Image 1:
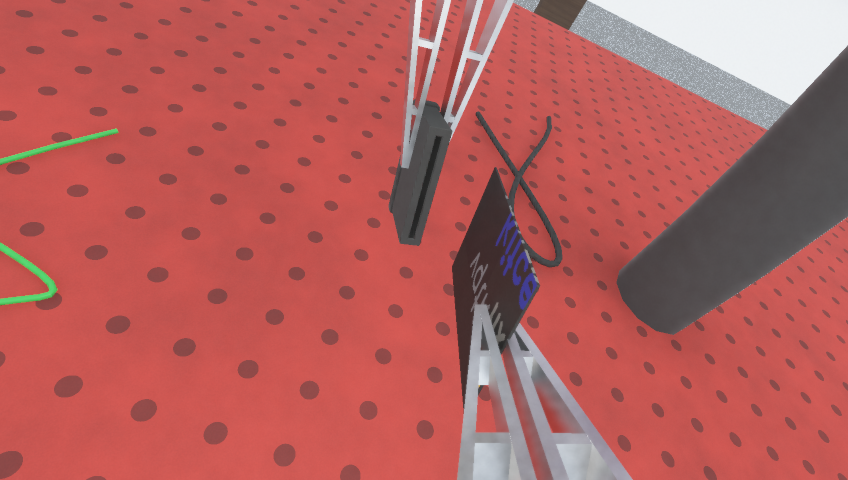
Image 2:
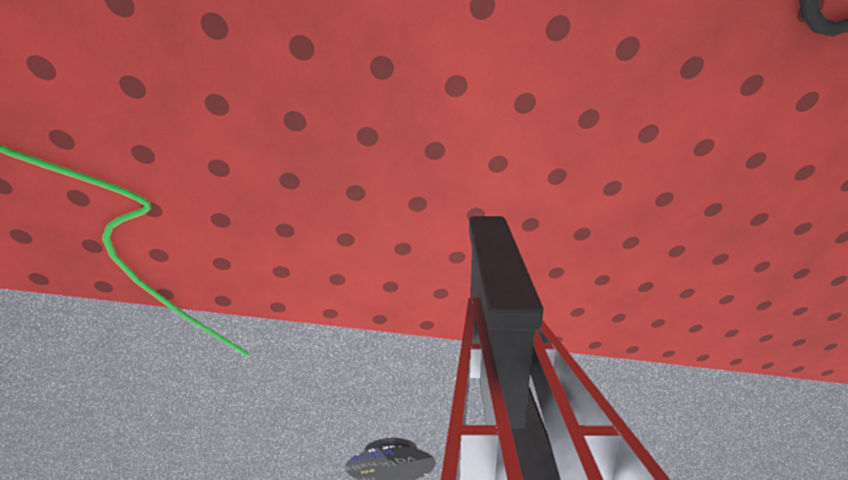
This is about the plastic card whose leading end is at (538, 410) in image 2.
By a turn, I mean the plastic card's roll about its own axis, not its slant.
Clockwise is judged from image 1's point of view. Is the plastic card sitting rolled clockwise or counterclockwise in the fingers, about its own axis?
Clockwise

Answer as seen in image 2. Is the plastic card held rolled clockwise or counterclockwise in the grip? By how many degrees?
Counterclockwise, 18°

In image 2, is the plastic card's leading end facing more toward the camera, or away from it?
Toward
